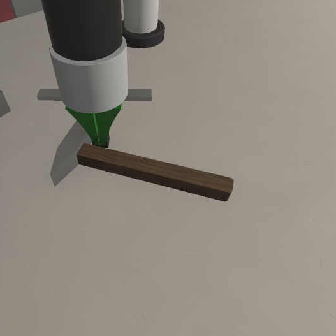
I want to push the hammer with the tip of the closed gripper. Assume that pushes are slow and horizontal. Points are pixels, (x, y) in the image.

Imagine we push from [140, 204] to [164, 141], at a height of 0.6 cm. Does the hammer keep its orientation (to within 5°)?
No
